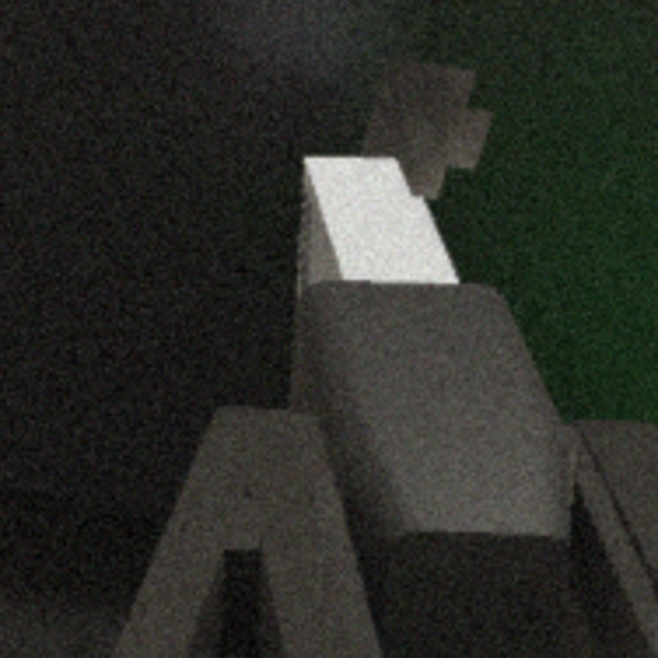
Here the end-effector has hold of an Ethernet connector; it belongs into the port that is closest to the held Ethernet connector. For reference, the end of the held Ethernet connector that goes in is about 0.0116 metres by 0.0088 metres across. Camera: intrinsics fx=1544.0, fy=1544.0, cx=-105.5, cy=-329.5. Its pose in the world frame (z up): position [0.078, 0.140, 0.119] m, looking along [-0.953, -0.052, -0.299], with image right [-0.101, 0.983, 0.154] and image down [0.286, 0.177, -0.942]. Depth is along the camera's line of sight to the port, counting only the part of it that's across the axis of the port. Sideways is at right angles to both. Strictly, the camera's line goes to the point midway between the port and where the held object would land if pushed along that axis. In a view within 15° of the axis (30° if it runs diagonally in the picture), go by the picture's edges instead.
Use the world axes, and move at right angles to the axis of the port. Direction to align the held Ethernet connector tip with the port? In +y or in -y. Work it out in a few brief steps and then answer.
Move right ≈ 7.5 mm, along [-0.03, 0.85, 0.53]
Move away from the camera ≈ -0.6 mm, along [-0.02, 0.53, -0.85]
y: 7.5 × 0.85 + -0.6 × 0.53 = 6.1 mm
Answer: +y
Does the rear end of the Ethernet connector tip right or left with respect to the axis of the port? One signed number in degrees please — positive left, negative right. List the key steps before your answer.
Tip at [344, 223]
30 mm back along its center line: [457, 554]
If it were straight, that would be at [459, 558]
The difference has a component of 0.0 px right
At about 17.89 px/mm, that's 0.0 / 17.89 = 0.0 mm
Its rear end leans asin(0.0 / 30) = 0° that way
Answer: 0
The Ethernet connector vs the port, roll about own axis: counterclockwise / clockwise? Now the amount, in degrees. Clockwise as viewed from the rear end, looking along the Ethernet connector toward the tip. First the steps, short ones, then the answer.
Across its tip, its midline runs from [285, 221] to [404, 224]
Matched to the port, that would run from [286, 213] to [402, 233]
So it's rolled about 10° counterclockwise
Answer: counterclockwise, 10°
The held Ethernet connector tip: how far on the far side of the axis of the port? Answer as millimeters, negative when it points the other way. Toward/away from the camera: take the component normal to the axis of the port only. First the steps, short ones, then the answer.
Tip at [344, 223], port at [413, 129]
Gap along the axis ≈ 7.3 mm
Pushed straight in, it lands at [324, 164]
Its miss has a component of 7.0 px away from the camera
Scale that way ≈ 10.97 px/mm
Offset = 7.0 / 10.97 = 0.6 mm
Answer: 0.6
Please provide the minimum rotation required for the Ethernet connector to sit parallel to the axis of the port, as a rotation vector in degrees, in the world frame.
[0, 1, 0]
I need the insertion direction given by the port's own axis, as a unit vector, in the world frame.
[-1.00, -0.04, 0.00]
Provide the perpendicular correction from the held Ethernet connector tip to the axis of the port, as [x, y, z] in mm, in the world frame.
[-0.2, 6.0, 4.5]
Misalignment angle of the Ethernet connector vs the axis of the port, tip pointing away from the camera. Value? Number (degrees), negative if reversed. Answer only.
1
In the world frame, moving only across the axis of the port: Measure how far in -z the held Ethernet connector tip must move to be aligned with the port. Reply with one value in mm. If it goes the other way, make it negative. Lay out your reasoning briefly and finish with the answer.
Move right ≈ 7.5 mm, along [-0.03, 0.85, 0.53]
Move away from the camera ≈ -0.6 mm, along [-0.02, 0.53, -0.85]
z: 7.5 × 0.53 + -0.6 × -0.85 = 4.5 mm
Answer: -4.5
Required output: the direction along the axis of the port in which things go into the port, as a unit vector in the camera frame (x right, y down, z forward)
[0.06, -0.29, 0.95]
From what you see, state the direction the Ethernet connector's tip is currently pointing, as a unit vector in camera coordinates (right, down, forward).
[0.07, -0.28, 0.96]
